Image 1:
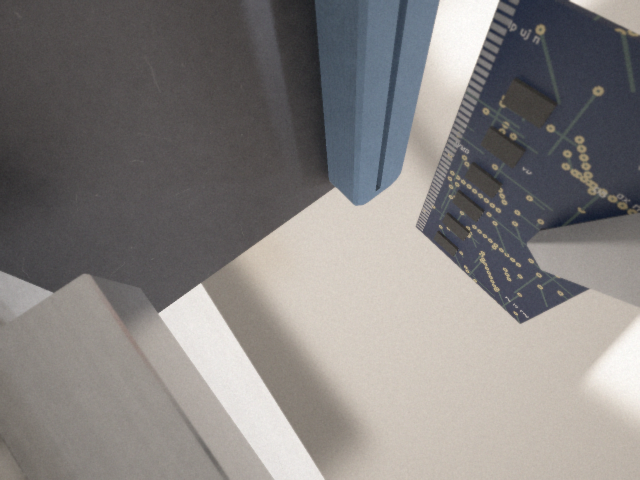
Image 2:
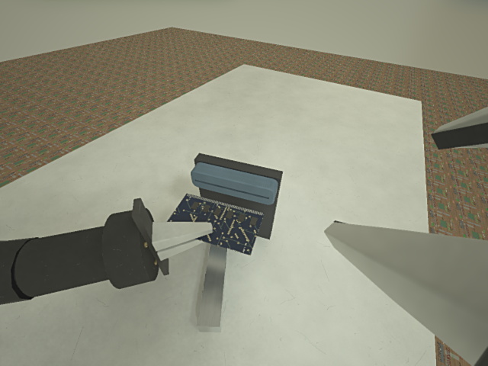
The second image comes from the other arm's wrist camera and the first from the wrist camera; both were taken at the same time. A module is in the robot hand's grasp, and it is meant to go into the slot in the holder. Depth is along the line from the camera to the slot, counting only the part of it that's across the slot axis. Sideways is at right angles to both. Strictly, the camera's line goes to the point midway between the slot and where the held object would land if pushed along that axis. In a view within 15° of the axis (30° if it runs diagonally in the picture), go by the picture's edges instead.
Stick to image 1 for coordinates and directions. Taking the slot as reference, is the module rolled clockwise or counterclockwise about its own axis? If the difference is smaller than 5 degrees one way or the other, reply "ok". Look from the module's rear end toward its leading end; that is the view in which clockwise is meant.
ok
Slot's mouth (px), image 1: (389, 105)
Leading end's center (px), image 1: (444, 150)
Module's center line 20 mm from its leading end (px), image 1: (497, 192)
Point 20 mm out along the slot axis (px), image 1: (434, 141)
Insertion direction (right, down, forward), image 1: [-0.62, -0.69, 0.38]
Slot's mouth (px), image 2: (230, 189)
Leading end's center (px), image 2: (224, 203)
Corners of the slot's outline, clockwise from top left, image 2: (195, 179), (268, 197), (267, 199), (196, 181)
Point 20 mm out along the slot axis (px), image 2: (224, 200)
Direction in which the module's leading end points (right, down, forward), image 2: [0.29, -0.66, 0.70]
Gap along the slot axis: 24.1 mm
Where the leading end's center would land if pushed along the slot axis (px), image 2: (231, 189)
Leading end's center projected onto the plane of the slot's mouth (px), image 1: (389, 106)
